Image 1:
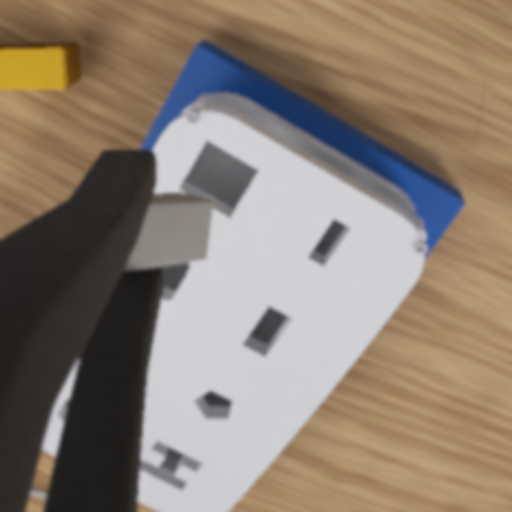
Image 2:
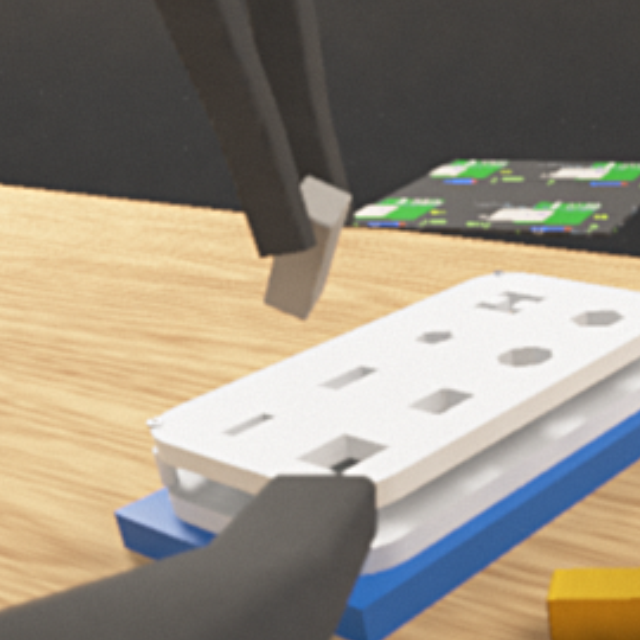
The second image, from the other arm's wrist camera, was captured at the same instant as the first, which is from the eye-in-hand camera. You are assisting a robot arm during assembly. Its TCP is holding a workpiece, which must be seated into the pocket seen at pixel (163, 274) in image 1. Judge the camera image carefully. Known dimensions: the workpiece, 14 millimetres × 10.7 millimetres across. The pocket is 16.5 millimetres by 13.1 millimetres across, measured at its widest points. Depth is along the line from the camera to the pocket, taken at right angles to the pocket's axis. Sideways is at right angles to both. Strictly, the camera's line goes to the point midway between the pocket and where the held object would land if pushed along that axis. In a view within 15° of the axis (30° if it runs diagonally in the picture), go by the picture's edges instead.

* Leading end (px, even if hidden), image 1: (193, 225)
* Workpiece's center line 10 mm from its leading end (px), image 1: (163, 228)
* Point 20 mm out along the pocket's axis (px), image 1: (145, 305)
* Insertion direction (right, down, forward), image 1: [0.07, -0.24, 0.97]
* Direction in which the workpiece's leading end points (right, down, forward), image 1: [0.52, 0.08, 0.85]
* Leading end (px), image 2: (293, 297)
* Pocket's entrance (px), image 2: (441, 400)
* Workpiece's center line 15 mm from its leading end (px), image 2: (306, 249)
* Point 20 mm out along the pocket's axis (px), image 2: (431, 333)
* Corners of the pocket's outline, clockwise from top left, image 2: (404, 406), (444, 386), (478, 394), (438, 416)
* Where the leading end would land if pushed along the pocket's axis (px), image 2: (326, 460)
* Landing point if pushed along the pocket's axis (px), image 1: (227, 164)

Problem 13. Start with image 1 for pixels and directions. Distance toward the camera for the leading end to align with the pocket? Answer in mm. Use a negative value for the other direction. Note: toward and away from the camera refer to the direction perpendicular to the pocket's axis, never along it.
-42.9

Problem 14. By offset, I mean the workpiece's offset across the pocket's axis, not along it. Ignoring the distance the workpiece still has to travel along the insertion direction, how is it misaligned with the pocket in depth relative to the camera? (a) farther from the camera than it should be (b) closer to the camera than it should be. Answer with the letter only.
b

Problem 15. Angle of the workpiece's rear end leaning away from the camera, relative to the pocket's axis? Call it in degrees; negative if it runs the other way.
-1

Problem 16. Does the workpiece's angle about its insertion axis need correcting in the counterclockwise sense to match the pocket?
No.

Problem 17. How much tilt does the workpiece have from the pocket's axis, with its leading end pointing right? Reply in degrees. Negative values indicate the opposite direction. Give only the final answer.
33

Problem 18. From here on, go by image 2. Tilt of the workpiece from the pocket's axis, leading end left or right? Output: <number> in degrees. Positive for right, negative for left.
-20

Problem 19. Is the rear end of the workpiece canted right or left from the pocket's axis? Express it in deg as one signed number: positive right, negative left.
20

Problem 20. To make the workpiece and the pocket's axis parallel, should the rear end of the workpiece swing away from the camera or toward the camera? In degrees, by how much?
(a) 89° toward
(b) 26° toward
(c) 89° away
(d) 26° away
d

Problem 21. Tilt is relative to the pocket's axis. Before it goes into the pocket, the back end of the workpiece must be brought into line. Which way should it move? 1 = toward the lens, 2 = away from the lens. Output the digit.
2
